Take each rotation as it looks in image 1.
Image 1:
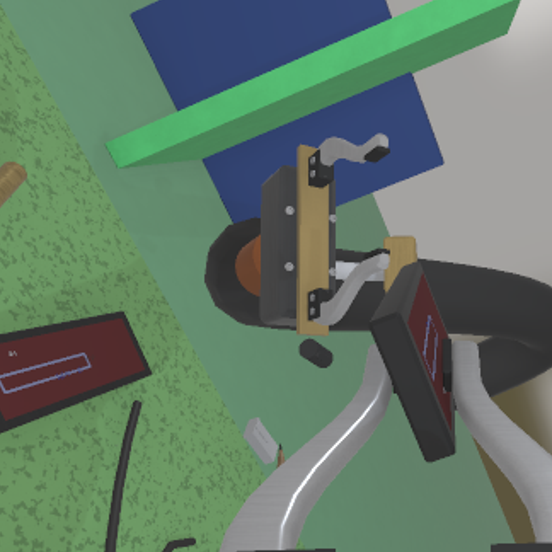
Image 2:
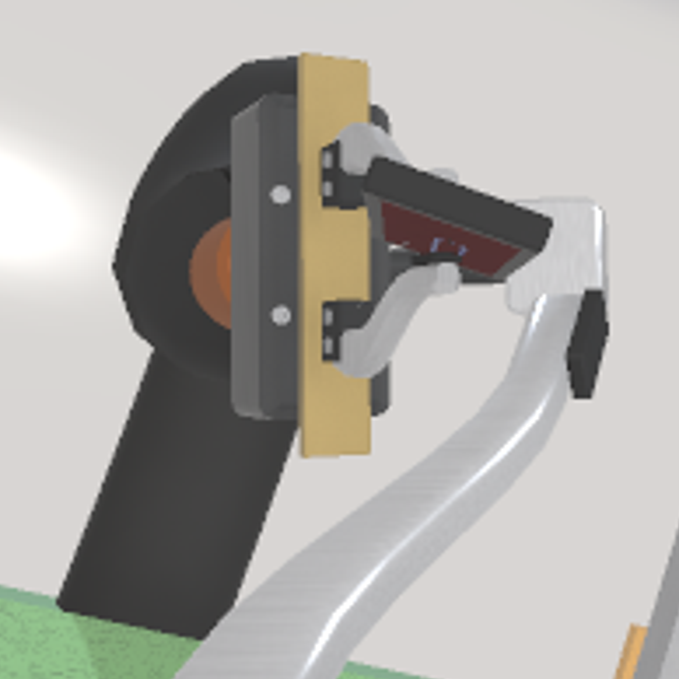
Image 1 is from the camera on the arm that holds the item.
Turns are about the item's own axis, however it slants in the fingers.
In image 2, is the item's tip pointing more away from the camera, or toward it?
Toward
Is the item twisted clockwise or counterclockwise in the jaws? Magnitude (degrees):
Counterclockwise, 19 degrees
